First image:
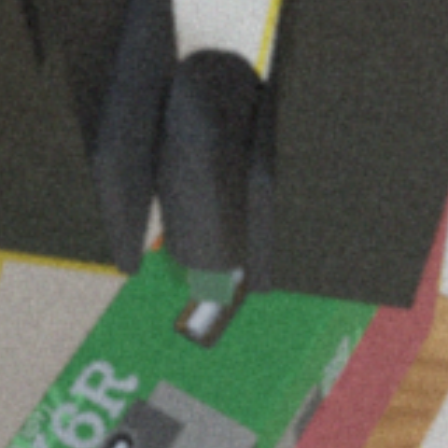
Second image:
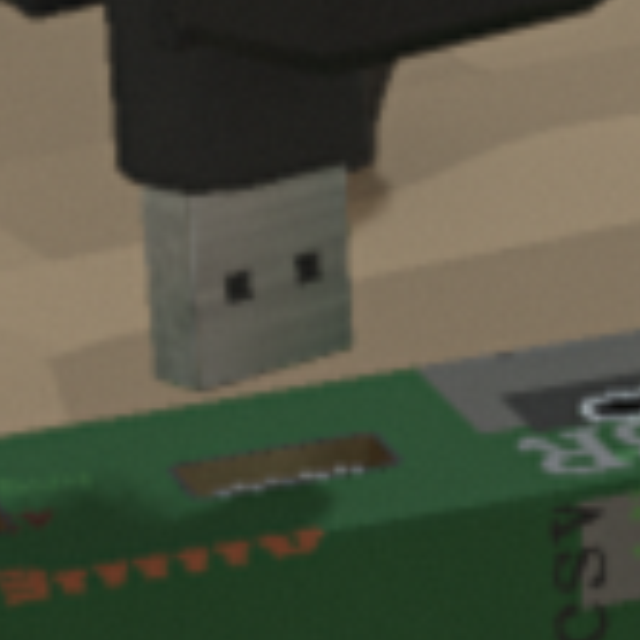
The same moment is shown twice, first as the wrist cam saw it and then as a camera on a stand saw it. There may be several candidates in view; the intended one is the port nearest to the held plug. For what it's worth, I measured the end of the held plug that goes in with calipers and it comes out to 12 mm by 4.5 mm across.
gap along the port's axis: 6.9 mm
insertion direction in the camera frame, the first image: [0.06, 0.49, 0.87]
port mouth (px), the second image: (285,465)
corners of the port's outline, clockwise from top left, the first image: (230,244), (266,262), (210,347), (173,327)
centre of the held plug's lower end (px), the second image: (254,364)

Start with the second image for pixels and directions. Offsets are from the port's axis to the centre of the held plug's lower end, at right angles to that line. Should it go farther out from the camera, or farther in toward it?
Farther out from the camera, 1.0 mm.

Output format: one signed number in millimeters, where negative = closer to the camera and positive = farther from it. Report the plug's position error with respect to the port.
-1.0
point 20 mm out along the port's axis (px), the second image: (266,144)
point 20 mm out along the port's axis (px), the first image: (205,213)
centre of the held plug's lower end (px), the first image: (219,255)
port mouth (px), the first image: (220,294)
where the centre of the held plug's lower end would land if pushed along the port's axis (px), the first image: (224,281)

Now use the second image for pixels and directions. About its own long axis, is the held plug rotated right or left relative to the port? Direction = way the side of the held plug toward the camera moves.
right

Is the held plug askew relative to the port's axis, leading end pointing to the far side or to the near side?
near side

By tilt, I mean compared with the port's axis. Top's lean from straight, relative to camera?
5.0° away from the camera.

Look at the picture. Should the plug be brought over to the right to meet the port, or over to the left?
right

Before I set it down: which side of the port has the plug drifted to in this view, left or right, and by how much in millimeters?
Left, 1.5 millimeters
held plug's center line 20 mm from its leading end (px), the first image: (215,175)
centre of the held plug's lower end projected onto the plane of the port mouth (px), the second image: (261,473)
